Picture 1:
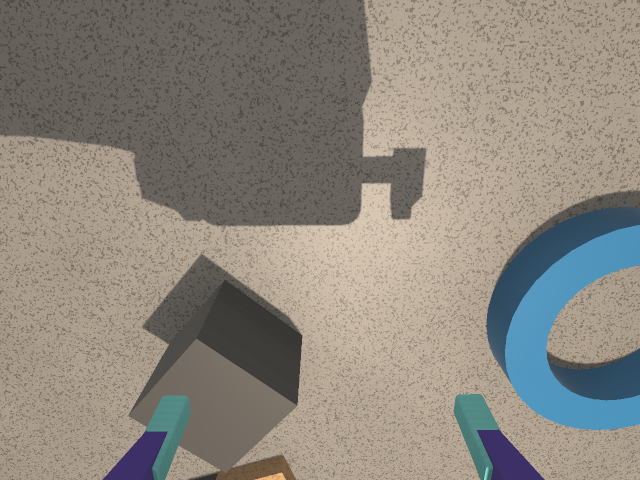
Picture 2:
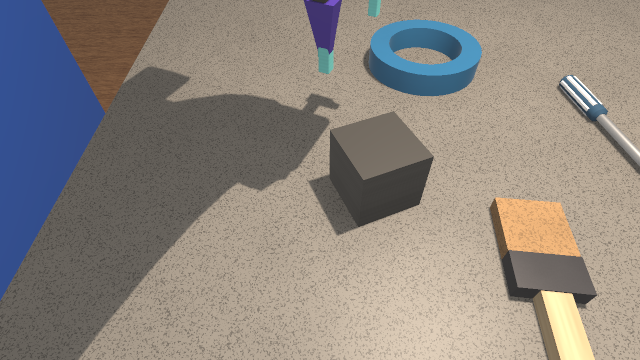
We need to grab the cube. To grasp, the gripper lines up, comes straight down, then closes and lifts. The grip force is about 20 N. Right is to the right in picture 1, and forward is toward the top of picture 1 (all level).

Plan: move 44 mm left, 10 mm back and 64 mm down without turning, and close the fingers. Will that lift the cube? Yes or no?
No

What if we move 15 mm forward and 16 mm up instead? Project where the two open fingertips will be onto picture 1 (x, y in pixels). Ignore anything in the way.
(164, 403) and (480, 401)

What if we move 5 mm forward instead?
(188, 391) and (456, 390)

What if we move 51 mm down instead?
(227, 313) and (416, 312)

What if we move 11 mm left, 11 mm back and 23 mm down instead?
(181, 382) and (399, 381)

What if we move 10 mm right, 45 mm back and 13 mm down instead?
(241, 476) and (455, 475)

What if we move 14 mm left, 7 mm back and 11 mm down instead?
(159, 399) and (398, 397)

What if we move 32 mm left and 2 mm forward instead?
(79, 400) and (344, 398)
